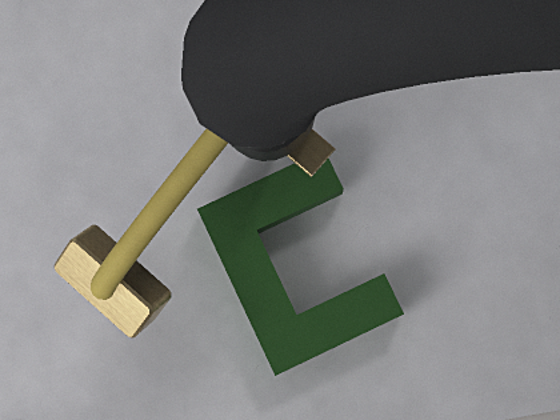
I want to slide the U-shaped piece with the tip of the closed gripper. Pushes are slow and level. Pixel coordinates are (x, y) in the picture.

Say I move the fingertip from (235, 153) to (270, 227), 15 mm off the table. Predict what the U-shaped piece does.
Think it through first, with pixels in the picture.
In the picture, it goes mostly down.
The center of mass is at (289, 267).
The push's line passes through the center of mass.
Pushing down, through the center of mass, slides it with almost no turn.
Answer: It slides along with almost no turn.
